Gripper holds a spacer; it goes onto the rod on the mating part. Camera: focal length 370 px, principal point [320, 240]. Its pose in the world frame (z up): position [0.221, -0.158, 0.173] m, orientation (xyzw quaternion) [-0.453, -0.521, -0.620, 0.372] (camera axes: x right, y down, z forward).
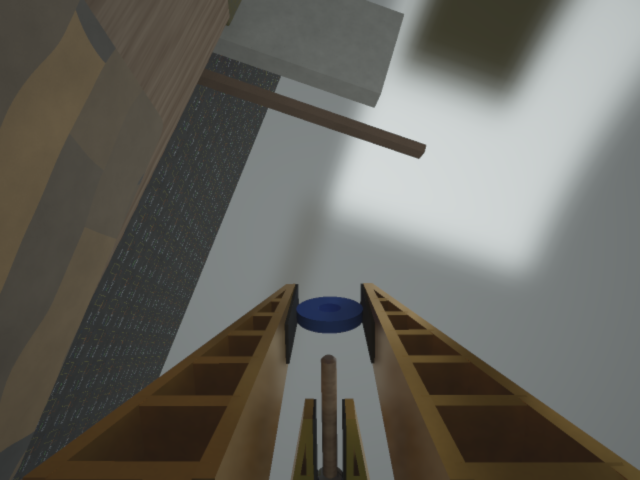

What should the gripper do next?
Shift the spacer 5.1 mm away from the camera. Then push it straight on.
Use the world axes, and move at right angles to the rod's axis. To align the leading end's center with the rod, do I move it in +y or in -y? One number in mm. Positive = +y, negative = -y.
5.1
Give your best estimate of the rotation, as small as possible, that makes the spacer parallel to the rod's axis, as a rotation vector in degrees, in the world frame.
[0, 0, 0]
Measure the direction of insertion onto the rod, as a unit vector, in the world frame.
[0.94, 0.01, 0.33]
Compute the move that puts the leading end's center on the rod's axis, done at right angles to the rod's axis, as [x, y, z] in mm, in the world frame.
[0.1, 5.1, -0.6]
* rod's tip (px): [328, 357]
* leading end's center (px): [329, 319]
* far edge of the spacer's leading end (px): [329, 307]
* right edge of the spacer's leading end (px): [362, 319]
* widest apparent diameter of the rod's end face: 10 px
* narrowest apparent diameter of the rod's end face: 5 px
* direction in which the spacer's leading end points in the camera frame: [0.02, 0.98, 0.19]
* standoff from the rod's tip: 19.6 mm
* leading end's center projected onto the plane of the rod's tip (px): [330, 363]
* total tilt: 0°
